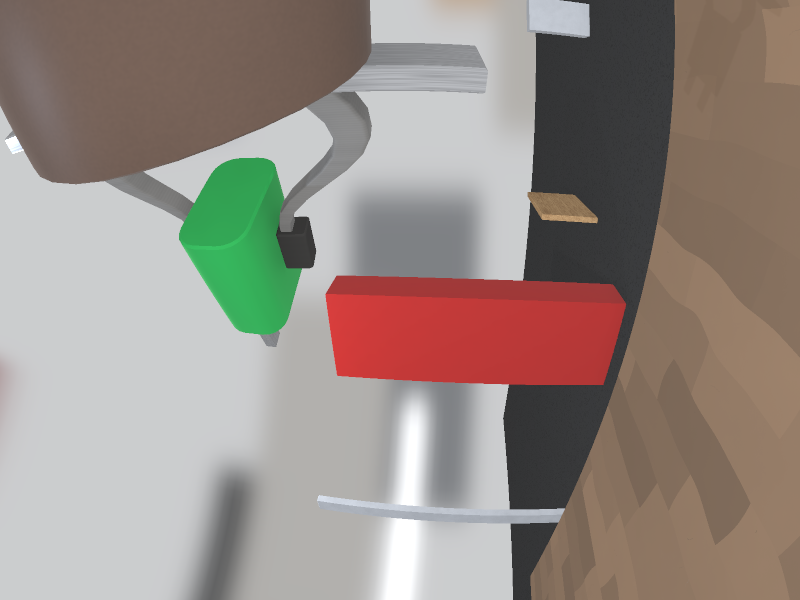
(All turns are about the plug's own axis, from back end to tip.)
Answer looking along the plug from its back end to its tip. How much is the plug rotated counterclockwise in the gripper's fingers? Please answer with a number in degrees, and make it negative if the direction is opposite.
-6

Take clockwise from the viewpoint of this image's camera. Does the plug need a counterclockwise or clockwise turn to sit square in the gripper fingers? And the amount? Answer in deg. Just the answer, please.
6 degrees counterclockwise

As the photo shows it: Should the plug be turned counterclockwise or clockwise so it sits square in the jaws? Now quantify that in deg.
6 degrees counterclockwise
